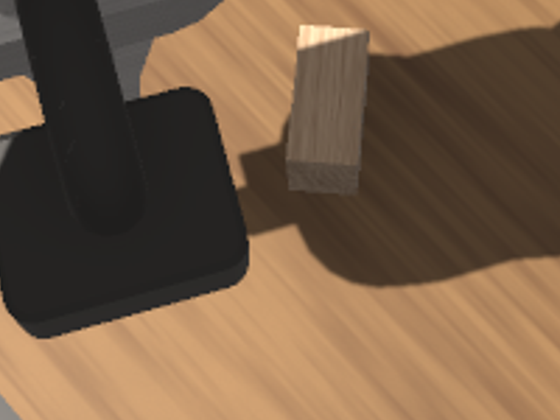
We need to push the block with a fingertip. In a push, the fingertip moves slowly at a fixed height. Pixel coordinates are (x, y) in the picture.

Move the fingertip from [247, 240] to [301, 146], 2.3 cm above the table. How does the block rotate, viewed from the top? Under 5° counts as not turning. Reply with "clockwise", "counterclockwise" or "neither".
neither
